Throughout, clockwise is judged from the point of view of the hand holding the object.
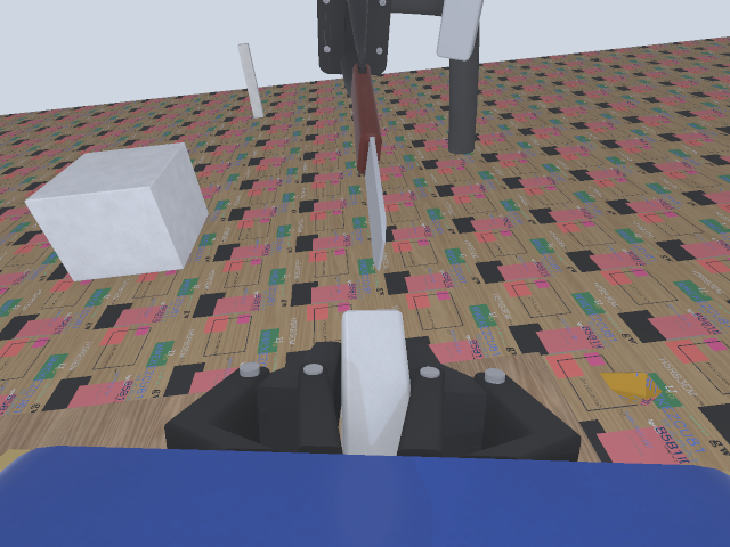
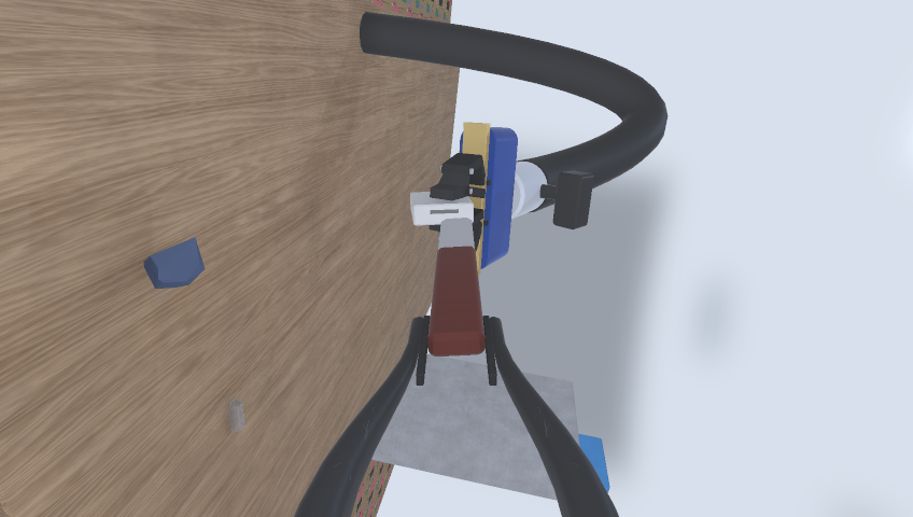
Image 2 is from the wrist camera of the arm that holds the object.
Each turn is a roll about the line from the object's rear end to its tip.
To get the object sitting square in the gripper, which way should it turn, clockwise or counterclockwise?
clockwise
